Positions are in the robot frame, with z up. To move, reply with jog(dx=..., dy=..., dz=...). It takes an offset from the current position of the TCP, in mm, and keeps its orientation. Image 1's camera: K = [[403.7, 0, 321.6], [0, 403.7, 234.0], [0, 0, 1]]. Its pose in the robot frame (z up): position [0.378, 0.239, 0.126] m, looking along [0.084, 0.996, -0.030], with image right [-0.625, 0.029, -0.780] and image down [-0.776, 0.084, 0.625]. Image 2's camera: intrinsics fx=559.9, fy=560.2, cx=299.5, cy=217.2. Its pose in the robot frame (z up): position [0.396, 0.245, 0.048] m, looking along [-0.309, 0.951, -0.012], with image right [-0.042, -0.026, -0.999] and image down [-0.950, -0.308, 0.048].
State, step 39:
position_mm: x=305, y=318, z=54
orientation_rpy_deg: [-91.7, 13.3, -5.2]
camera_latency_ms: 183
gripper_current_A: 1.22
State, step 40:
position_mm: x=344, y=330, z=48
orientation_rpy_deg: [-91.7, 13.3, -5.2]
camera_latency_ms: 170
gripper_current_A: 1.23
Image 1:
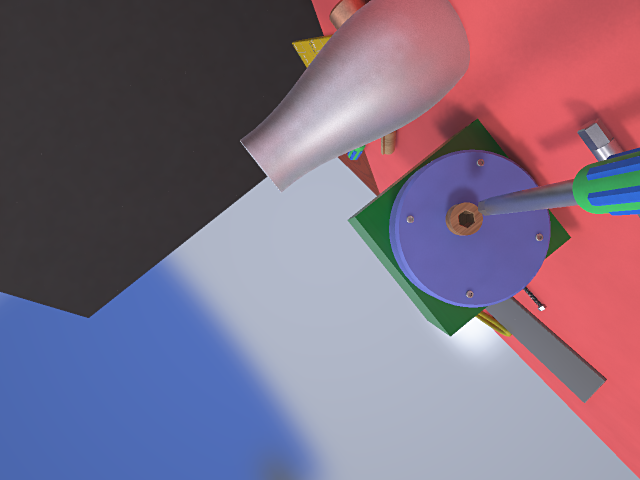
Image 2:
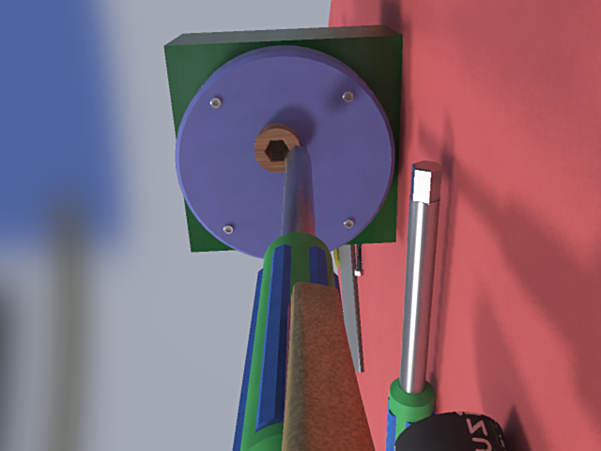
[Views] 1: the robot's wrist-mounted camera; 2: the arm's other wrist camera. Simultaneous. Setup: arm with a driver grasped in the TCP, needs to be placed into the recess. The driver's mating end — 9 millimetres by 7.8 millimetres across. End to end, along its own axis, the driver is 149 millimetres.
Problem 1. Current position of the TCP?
x=344, y=330, z=48
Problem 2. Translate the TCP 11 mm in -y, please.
jog(dx=0, dy=-11, dz=0)
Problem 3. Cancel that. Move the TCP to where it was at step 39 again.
jog(dx=-39, dy=-12, dz=6)
